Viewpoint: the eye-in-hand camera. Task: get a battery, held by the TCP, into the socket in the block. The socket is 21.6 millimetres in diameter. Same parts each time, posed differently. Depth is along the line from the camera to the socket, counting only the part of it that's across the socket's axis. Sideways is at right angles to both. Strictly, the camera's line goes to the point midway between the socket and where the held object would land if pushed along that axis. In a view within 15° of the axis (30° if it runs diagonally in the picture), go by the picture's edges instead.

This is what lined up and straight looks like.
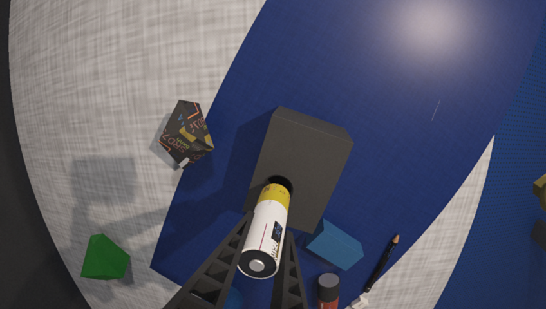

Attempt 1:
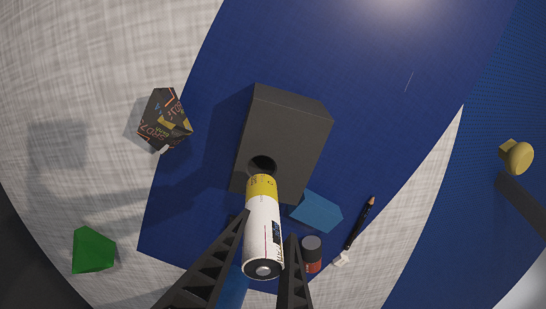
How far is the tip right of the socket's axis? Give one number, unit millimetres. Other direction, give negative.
+0.1
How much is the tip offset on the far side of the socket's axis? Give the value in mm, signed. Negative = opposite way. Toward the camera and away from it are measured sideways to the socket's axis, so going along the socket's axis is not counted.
-0.1

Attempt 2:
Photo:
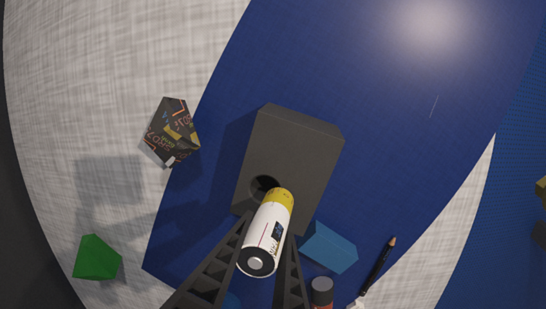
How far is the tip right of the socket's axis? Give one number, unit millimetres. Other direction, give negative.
+12.2
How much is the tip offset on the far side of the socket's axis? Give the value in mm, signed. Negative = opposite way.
+3.9

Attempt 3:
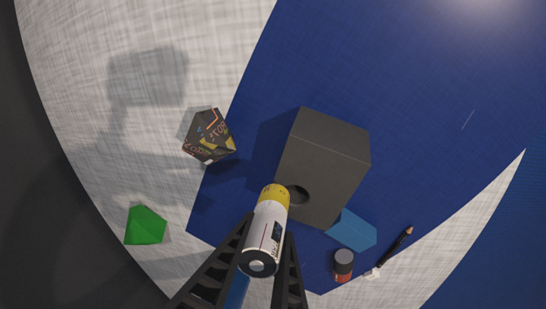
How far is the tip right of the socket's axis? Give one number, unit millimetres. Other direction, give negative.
-14.0
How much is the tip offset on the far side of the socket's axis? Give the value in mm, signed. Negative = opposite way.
-12.7

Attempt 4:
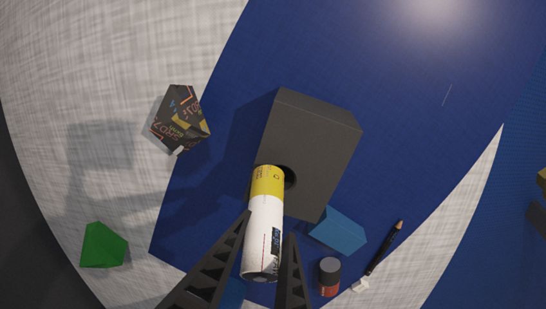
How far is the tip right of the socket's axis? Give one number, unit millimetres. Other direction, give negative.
-7.9
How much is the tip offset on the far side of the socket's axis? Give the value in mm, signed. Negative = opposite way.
-5.8

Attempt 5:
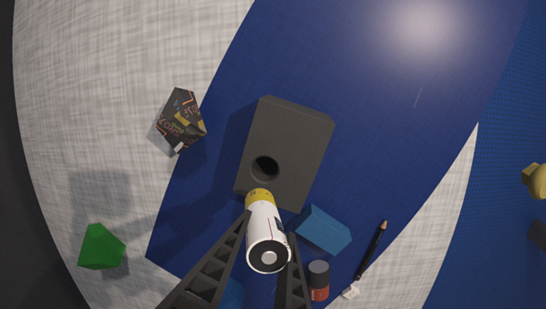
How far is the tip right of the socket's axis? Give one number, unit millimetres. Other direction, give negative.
+5.2
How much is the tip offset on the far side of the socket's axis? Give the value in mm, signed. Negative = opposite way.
+12.6

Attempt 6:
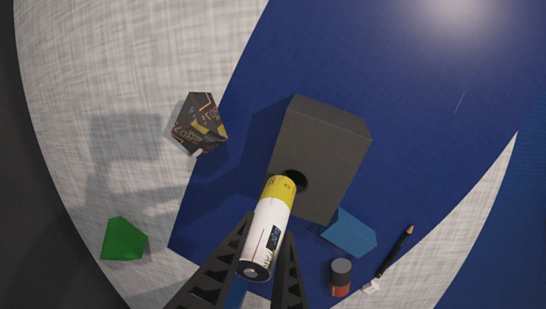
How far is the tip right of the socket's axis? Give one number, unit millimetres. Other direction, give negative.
-6.4
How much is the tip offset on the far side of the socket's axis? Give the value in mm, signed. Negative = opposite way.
-2.8

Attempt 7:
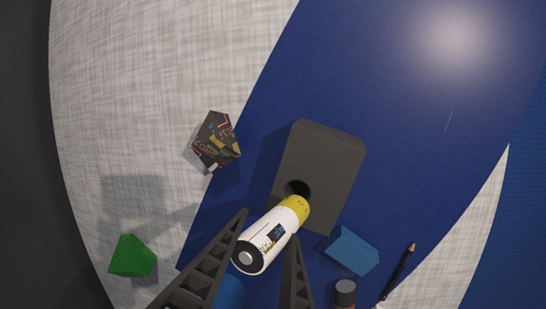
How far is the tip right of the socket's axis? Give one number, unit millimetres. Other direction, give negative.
+3.9
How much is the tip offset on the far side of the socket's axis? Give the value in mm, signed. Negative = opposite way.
-2.3
